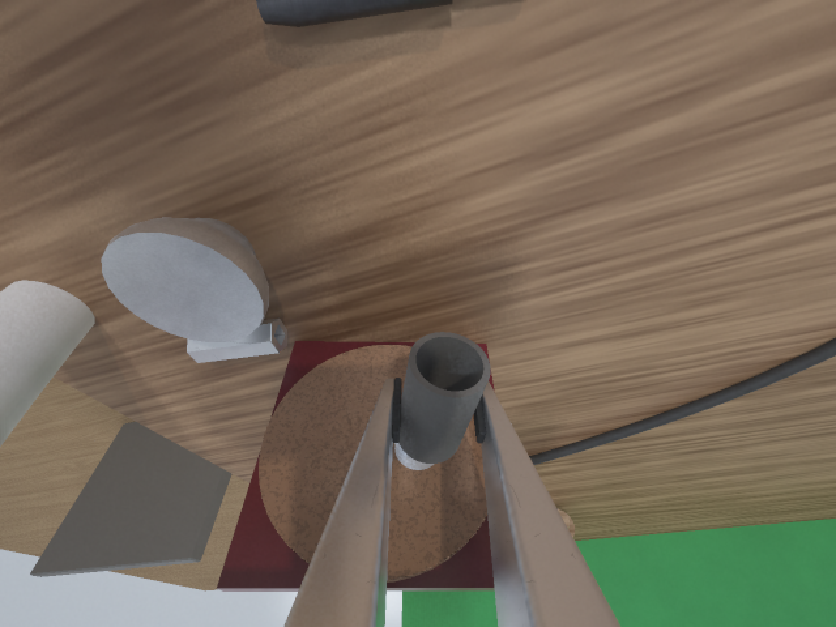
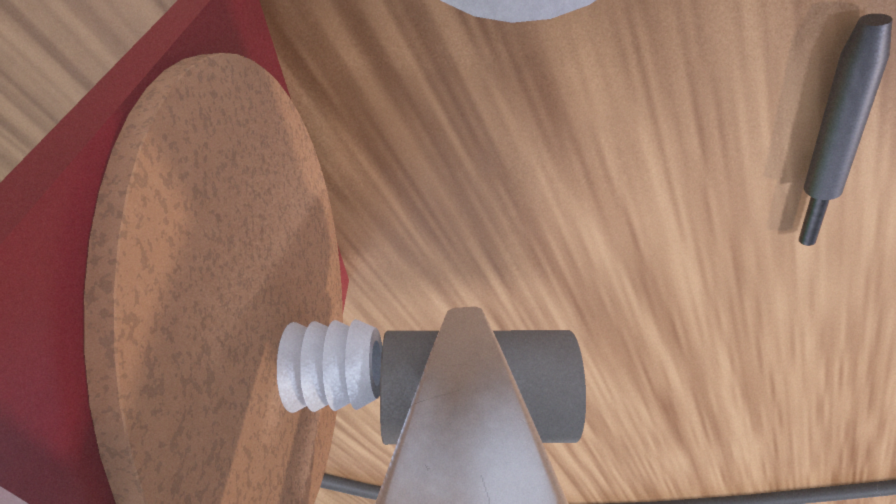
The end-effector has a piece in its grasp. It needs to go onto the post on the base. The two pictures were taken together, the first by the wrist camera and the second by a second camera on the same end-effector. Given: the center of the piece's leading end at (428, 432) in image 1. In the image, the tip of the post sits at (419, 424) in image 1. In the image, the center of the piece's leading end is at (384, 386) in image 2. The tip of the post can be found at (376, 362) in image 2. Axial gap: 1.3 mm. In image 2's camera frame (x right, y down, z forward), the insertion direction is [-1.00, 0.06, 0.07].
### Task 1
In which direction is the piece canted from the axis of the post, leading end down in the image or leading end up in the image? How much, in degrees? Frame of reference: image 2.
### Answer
2° up

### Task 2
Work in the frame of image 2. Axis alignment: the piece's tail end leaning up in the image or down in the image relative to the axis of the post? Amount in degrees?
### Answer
2° down

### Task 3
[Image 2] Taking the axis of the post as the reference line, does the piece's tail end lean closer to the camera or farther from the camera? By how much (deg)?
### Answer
6° farther

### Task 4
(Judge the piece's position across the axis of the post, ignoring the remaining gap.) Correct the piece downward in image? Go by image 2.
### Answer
No

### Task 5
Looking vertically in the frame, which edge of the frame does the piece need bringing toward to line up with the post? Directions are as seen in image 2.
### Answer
The top edge

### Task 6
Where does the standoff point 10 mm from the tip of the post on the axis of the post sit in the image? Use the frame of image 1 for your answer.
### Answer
(419, 408)

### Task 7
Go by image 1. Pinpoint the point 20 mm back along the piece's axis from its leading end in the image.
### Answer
(439, 396)

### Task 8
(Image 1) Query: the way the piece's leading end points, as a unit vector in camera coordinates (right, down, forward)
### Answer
[-0.14, 0.72, 0.68]

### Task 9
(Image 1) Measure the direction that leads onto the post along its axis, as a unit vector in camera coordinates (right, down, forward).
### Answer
[-0.03, 0.70, 0.71]

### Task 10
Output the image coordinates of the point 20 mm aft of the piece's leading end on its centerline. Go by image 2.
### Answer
(491, 385)

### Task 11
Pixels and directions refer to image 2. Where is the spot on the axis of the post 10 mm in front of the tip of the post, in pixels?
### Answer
(429, 360)

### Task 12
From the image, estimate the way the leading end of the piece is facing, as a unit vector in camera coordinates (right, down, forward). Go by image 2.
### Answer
[-1.00, 0.00, -0.03]

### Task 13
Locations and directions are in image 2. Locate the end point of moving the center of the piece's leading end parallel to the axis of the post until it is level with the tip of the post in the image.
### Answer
(377, 386)

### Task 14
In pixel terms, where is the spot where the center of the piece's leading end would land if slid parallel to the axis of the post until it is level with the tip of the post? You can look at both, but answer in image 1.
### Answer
(428, 434)

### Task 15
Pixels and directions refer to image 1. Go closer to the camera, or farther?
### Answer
Farther.

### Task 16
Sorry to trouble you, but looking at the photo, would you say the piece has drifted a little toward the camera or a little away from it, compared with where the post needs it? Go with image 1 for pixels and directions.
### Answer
toward
